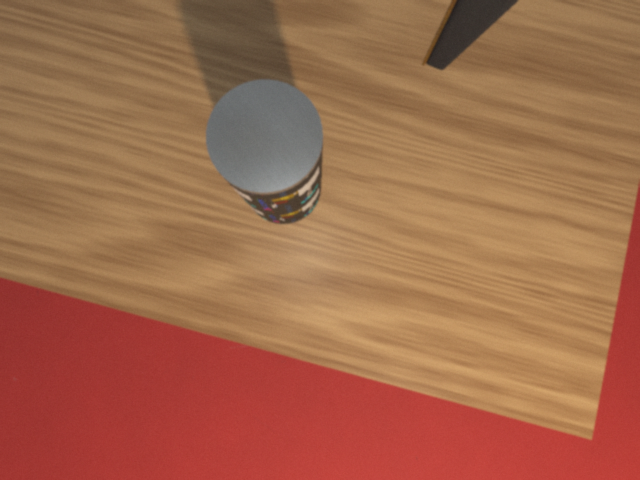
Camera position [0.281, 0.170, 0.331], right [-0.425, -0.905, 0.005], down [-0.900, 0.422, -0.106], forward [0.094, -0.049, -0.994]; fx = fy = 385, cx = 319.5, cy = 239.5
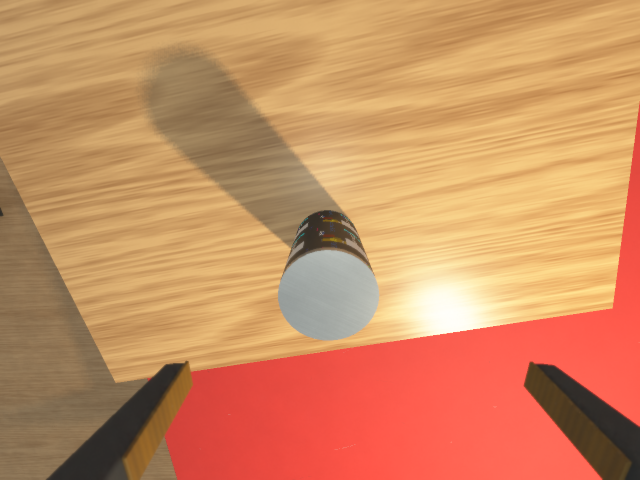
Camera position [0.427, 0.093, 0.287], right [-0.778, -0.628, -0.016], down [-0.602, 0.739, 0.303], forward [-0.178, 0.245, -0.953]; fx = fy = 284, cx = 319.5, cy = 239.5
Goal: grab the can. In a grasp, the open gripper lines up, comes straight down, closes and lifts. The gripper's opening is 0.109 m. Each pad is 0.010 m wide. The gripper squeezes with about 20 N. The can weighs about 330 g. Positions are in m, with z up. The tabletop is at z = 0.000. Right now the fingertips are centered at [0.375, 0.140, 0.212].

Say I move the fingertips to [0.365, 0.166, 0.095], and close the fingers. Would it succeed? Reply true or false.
true

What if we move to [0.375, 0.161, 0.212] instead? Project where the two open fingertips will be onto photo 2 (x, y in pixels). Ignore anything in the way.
[160, 409] and [476, 411]

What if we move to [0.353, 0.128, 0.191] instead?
[275, 345] and [551, 345]

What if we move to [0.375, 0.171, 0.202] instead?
[162, 402] and [443, 403]

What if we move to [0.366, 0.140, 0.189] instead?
[234, 342] and [502, 343]

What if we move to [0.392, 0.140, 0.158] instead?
[210, 274] and [429, 273]

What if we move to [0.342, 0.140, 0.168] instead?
[287, 343] and [509, 343]
